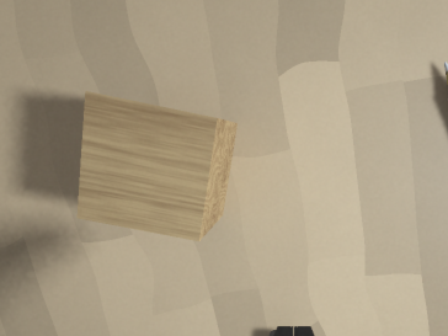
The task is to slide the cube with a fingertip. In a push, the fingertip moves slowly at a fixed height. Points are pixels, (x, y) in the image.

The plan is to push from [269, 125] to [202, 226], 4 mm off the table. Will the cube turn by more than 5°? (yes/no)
yes
